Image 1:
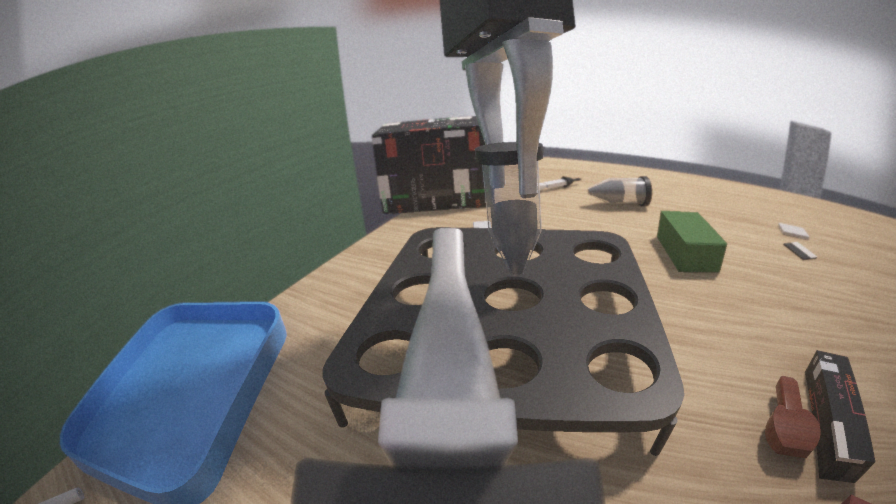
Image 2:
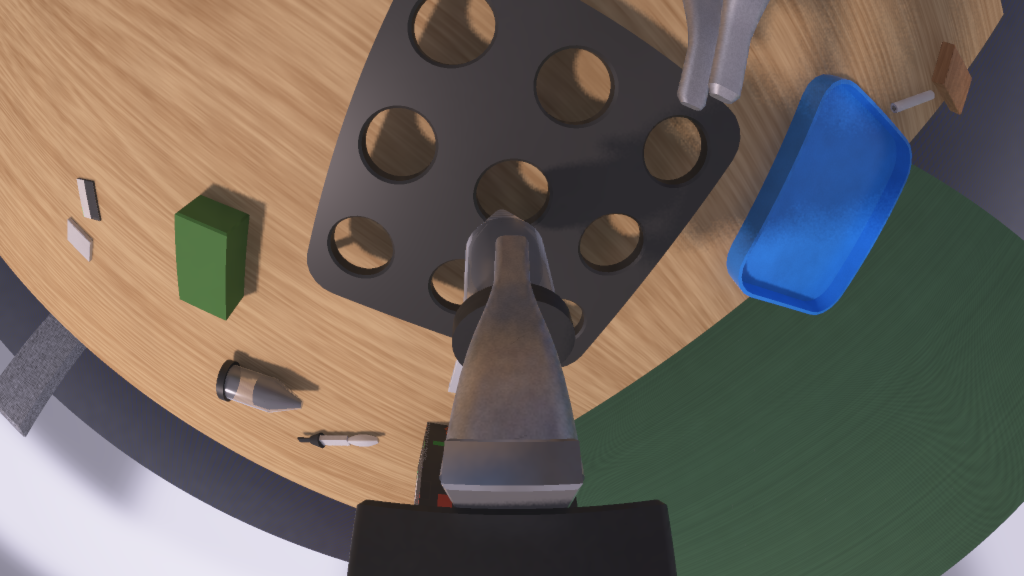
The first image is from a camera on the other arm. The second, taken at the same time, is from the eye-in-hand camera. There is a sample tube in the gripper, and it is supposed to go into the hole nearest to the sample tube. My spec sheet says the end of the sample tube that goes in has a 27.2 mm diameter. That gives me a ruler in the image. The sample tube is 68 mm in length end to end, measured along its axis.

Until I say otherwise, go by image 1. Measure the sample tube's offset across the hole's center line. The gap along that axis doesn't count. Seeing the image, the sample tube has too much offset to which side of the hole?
The right
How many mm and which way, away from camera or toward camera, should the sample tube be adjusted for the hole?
7.2 mm toward the camera.
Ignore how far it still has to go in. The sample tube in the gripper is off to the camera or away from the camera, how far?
Away from the camera, 7.2 mm.
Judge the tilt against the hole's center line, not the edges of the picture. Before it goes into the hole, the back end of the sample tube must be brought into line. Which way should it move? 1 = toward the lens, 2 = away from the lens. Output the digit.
1
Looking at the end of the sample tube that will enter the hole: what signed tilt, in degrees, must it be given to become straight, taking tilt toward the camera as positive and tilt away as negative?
-4°
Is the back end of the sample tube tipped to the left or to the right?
left
